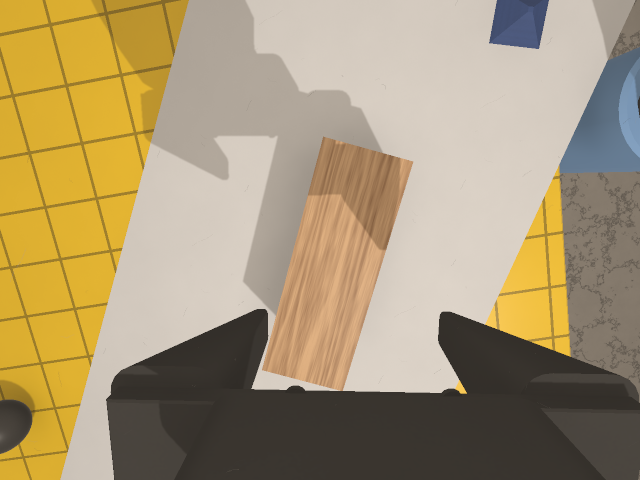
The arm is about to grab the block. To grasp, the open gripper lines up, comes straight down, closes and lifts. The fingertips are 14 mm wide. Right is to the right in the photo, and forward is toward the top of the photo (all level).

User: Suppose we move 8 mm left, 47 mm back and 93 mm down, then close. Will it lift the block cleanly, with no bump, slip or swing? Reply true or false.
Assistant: false

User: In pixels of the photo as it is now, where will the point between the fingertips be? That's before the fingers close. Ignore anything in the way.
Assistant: (331, 336)

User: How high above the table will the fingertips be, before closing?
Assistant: 41 mm
